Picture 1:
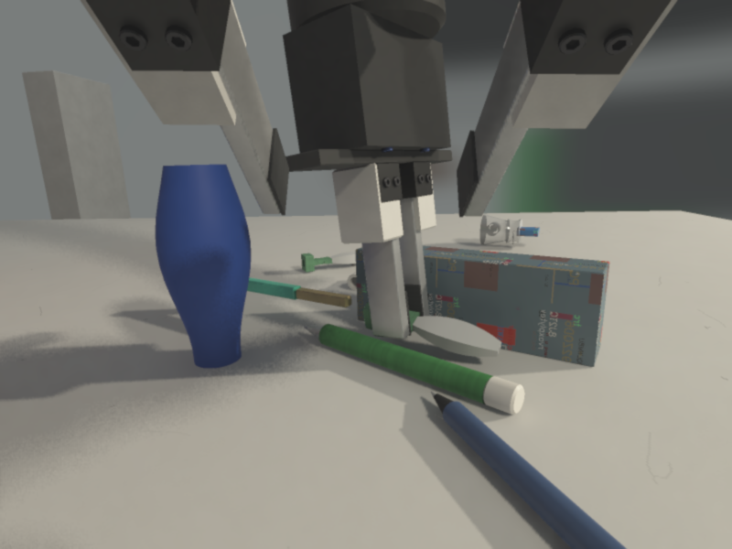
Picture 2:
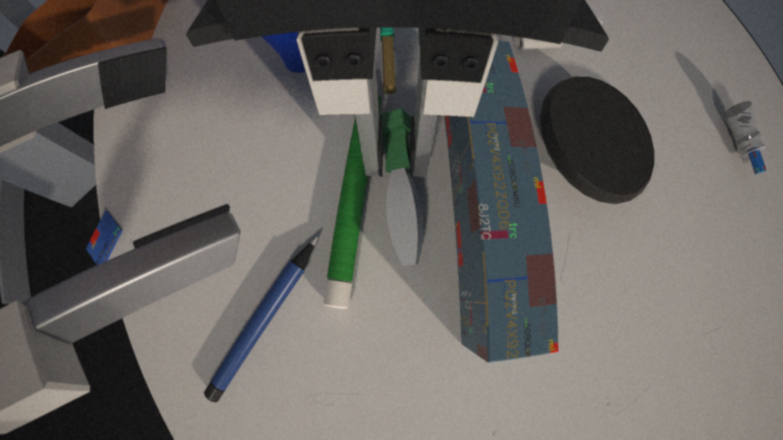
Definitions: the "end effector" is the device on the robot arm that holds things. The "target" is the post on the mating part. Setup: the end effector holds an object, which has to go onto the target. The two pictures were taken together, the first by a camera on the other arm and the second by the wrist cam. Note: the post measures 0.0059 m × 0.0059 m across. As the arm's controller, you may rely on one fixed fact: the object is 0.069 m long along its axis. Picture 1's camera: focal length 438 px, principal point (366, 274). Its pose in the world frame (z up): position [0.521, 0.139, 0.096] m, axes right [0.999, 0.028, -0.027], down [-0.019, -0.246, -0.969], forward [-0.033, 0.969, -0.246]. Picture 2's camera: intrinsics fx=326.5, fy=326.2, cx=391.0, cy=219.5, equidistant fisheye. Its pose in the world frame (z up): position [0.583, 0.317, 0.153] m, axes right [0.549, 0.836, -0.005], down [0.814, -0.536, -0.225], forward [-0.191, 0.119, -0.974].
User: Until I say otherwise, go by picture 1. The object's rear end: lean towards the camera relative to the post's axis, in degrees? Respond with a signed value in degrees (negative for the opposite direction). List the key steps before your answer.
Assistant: If it were straight, the object would be seen about 59° from end-on
It's seen about 67° from end-on
Its rear end leans 67 - 59 = 8° farther from the camera, so its leading end points closer to the camera
Answer: -8
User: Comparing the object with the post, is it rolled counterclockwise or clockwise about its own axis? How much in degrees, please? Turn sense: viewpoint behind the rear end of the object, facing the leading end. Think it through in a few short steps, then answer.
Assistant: Across its leading end, its midline runs from (363, 319) to (376, 300)
Matched to the post, that would run from (363, 314) to (376, 305)
So it's rolled about 25° counterclockwise
Answer: Counterclockwise, 25°
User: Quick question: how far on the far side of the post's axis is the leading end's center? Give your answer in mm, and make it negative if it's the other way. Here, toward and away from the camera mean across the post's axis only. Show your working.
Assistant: Picture 1: leading end at (370, 309), post at (349, 301)
Picture 2: leading end at (392, 117), post at (389, 92)
Let g be the gap along the axis, d the offset away from picture 1's camera, and s the offset downward in picture 1
s ≈ 2.2 mm
In picture 1 it looks 11.6 mm out along the axis: 0.84 g + 0.55 d = 11.6
In picture 2 it looks 0.9 mm across the axis (right is positive): 0.92 d - 0.39 s = 0.9
Solving: g = 12.6 mm, d = 1.9 mm
Answer: +1.9
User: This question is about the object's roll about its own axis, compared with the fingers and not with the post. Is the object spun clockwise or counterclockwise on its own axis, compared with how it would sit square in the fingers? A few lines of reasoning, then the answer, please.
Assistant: Across its leading end, its midline runs from (363, 319) to (376, 300)
Square in the fingers, that would run from (363, 314) to (376, 305)
So it's rolled about 24° counterclockwise
Answer: Counterclockwise
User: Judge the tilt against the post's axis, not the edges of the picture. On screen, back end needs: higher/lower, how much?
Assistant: Higher, 6°
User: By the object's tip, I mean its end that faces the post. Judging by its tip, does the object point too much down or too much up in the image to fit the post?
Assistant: up
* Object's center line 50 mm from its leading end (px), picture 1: (460, 337)
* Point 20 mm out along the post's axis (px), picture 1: (381, 307)
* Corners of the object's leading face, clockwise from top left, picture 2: (371, 116), (401, 107), (413, 118), (385, 125)
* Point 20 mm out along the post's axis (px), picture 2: (391, 127)
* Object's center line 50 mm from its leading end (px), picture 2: (405, 222)
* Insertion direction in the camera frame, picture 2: [-0.04, -0.97, 0.22]
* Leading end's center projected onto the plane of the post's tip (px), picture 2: (391, 95)
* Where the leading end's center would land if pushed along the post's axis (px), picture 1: (351, 306)
